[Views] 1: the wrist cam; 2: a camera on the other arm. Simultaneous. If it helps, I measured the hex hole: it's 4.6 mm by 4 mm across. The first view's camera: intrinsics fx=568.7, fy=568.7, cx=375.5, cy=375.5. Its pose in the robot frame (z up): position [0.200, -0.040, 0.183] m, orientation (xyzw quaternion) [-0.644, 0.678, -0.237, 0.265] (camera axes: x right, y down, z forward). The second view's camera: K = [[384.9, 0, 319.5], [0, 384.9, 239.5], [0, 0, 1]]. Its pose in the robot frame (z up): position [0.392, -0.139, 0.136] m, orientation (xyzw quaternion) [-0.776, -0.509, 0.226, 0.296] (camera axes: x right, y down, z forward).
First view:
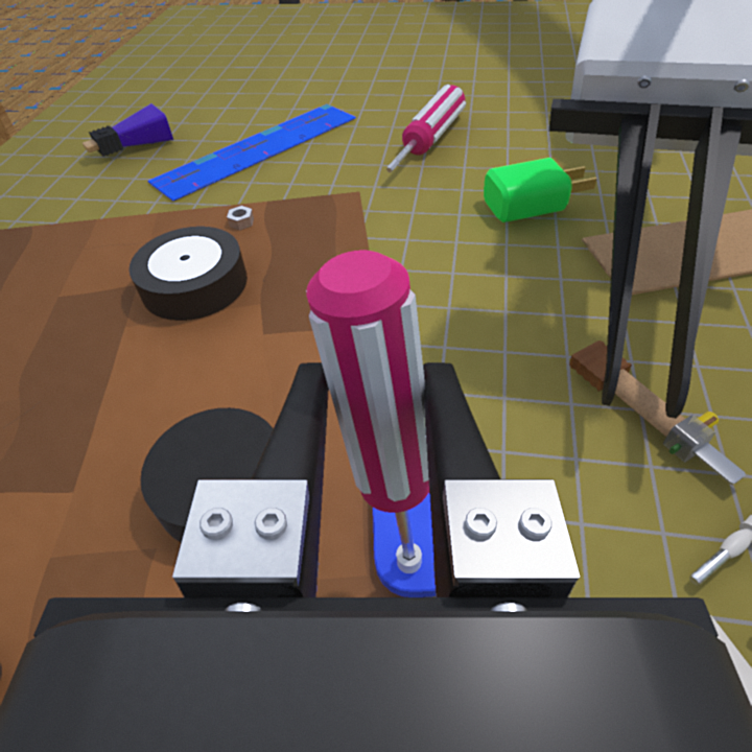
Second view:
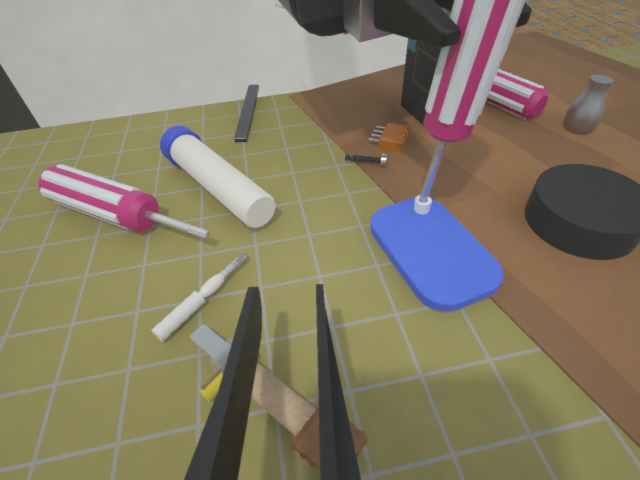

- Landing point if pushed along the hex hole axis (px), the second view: x=423, y=200
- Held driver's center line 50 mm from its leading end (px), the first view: x=391, y=457
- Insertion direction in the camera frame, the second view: [0.05, 0.69, 0.72]
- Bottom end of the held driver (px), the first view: x=409, y=553
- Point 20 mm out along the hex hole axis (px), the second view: x=429, y=165
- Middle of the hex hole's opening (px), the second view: x=423, y=199
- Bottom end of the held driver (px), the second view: x=423, y=199
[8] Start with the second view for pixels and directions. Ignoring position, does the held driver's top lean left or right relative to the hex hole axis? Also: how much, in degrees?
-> Right, 6°
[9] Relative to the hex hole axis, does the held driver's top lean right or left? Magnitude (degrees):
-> Right, 6°
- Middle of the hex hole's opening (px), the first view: x=408, y=554
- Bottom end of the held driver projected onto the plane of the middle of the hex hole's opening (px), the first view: x=409, y=553
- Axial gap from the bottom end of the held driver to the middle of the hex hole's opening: 0.3 mm
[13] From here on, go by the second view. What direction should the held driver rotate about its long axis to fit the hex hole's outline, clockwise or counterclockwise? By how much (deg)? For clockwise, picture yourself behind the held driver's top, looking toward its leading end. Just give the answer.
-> 0°
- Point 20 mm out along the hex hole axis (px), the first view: x=408, y=524
